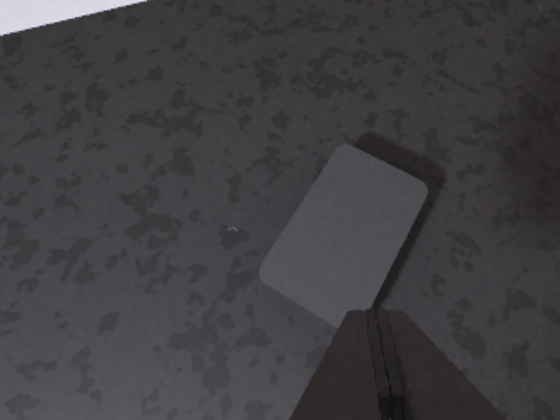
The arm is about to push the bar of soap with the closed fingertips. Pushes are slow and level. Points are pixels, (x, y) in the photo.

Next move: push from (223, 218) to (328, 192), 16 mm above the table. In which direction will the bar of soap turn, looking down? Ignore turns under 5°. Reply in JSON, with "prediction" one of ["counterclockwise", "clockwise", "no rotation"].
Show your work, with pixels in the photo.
In the photo, it goes mostly right.
The center of mass is at (347, 236).
The push's line passes above the center of mass.
Pushing right, above the center of mass, turns it clockwise.
Answer: {"prediction": "clockwise"}
